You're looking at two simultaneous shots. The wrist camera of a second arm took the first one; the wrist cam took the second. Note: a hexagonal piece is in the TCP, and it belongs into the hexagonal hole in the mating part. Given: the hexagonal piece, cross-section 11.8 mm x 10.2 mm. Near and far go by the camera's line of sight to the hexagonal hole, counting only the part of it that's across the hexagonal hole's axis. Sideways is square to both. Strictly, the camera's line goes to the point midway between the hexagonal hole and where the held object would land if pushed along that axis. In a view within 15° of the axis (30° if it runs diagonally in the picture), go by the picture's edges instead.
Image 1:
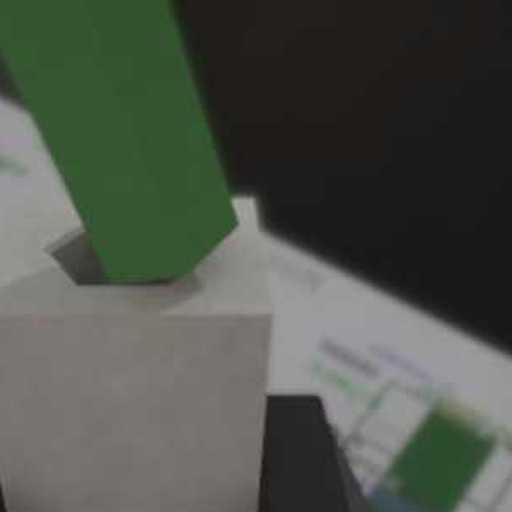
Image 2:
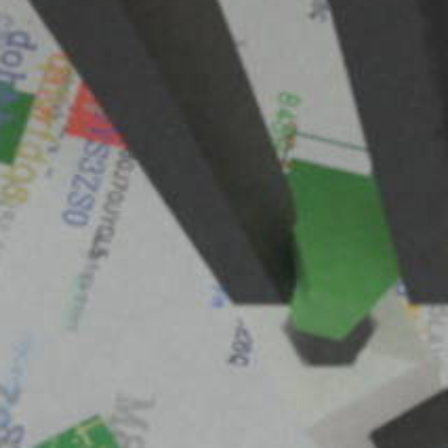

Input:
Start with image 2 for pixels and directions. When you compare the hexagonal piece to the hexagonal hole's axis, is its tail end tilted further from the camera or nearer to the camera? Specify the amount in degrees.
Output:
18 degrees nearer
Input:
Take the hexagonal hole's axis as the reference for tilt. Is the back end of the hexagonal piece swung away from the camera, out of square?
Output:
No
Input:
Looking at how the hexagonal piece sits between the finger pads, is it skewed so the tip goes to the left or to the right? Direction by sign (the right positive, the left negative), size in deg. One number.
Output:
-14
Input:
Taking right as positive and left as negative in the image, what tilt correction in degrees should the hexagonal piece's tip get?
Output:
6°
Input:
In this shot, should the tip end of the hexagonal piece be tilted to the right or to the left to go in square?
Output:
It should be tilted to the right.
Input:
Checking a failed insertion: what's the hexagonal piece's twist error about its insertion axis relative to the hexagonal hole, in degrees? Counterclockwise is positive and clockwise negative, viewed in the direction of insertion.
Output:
-13°
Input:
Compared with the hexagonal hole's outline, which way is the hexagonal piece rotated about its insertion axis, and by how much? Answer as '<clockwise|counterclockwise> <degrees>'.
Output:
clockwise 13
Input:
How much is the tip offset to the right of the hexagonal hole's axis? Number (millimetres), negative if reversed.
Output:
1.6
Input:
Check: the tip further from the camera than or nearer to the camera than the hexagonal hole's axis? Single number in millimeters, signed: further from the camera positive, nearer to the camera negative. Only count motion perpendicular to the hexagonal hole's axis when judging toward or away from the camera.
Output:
3.0
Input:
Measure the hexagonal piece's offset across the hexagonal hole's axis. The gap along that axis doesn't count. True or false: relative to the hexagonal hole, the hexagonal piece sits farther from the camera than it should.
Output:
True
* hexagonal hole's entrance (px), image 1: [127, 249]
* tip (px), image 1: [164, 237]
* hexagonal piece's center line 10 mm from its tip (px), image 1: [115, 113]
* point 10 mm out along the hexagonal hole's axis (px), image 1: [120, 119]
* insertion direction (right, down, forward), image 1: [0.00, 0.78, 0.63]
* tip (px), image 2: [327, 297]
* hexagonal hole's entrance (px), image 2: [329, 326]
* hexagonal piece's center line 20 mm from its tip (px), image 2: [338, 277]
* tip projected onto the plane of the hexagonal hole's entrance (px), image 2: [330, 301]
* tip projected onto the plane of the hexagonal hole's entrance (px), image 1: [165, 259]
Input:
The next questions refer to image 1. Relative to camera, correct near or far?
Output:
Far
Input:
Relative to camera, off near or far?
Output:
Near
